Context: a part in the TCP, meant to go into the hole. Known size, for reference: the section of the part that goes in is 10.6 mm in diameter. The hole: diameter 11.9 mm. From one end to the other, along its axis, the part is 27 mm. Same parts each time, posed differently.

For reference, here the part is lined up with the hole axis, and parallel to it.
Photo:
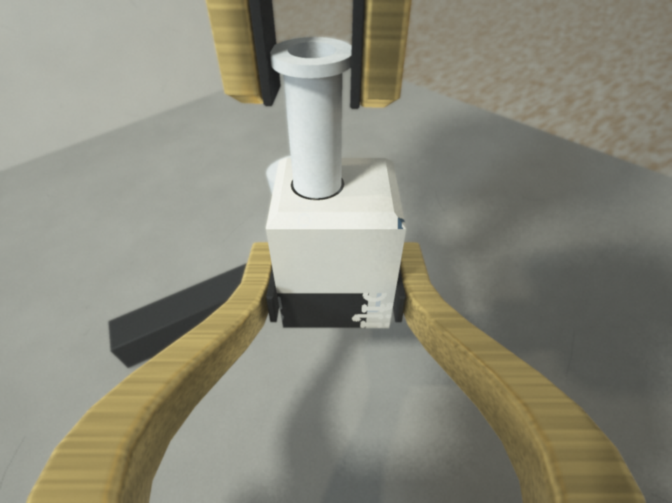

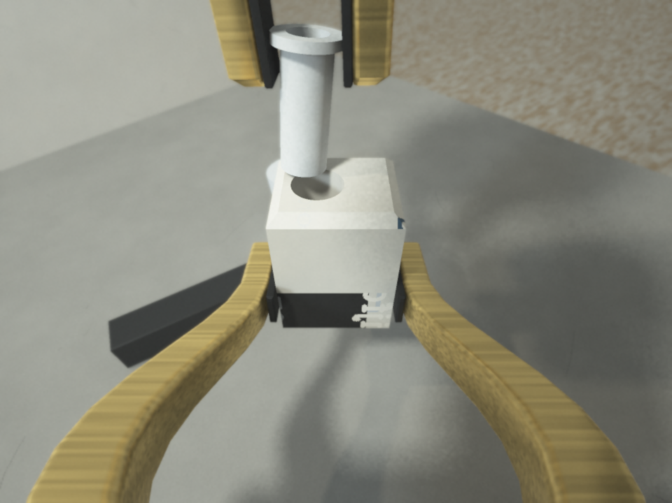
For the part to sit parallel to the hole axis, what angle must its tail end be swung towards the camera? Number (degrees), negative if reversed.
4
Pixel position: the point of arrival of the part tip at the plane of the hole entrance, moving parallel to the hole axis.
(303, 168)
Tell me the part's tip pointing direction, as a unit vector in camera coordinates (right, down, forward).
[-0.08, 0.75, 0.65]

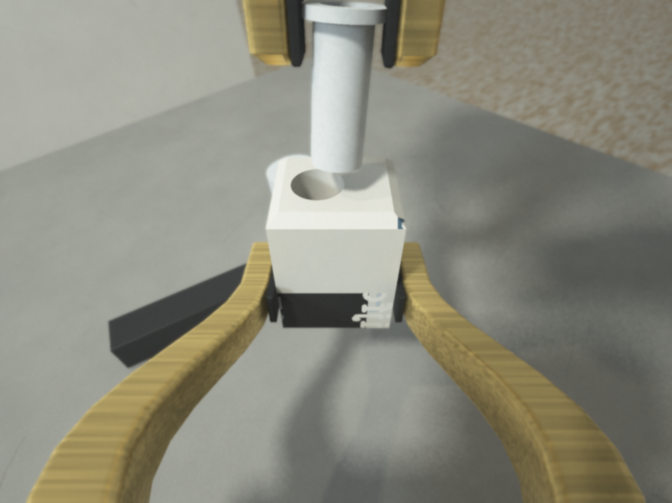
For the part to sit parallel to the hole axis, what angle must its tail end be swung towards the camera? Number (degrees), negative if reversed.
8
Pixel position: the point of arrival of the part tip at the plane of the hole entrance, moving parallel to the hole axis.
(336, 187)
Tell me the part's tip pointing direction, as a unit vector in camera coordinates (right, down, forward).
[-0.05, 0.80, 0.60]

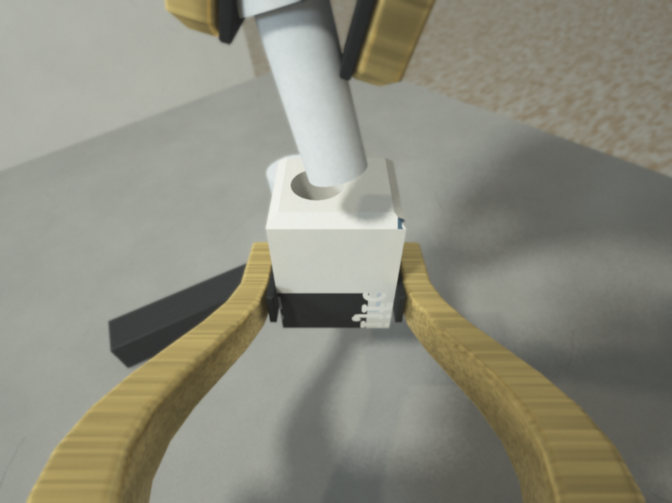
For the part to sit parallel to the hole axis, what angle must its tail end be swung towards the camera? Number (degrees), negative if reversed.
9
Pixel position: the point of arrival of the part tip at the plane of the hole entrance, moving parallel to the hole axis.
(337, 225)
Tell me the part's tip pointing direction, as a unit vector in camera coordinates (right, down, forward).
[0.26, 0.78, 0.57]

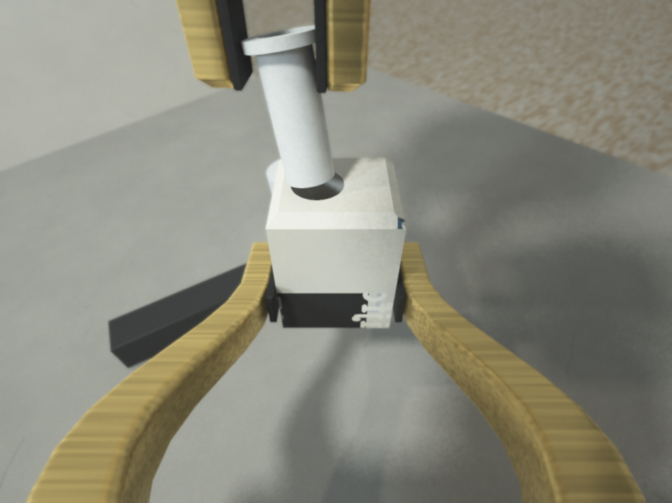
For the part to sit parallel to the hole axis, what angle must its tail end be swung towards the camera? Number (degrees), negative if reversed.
11
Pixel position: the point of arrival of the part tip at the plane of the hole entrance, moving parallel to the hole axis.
(311, 185)
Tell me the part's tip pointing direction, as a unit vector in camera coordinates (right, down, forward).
[0.16, 0.81, 0.56]
